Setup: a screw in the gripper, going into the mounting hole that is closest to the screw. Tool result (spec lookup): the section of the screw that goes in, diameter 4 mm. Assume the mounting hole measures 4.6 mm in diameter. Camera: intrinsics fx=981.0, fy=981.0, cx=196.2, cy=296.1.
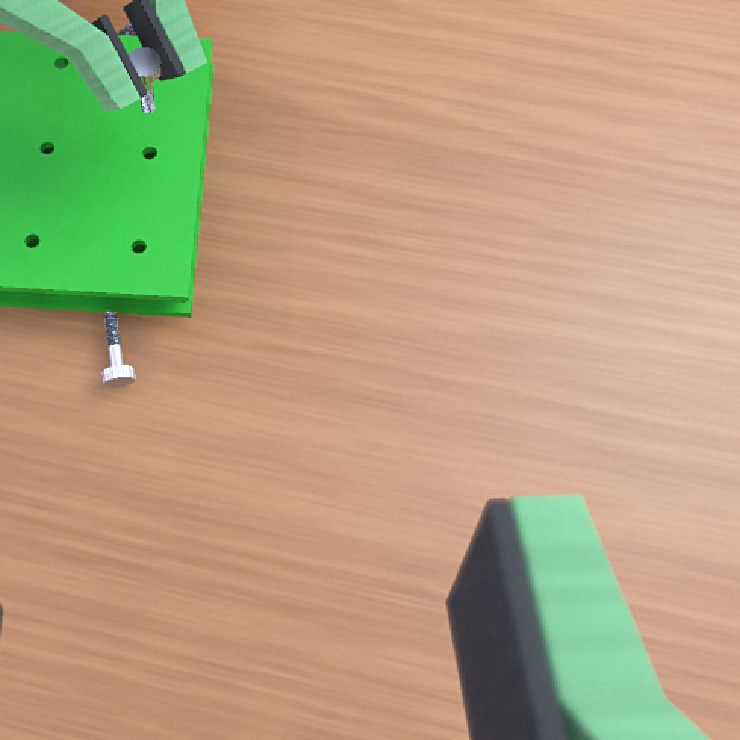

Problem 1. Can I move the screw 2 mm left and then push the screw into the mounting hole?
Not yet. Tilt the screw's rear end 2 deg left, pivoting on its tip. Then make that move, and slide it straight in.
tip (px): (148, 108)
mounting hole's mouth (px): (149, 152)
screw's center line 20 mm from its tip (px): (144, 65)
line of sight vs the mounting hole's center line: 32 deg
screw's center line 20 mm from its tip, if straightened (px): (141, 66)
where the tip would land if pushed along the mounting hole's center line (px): (155, 153)
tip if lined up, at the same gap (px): (141, 108)
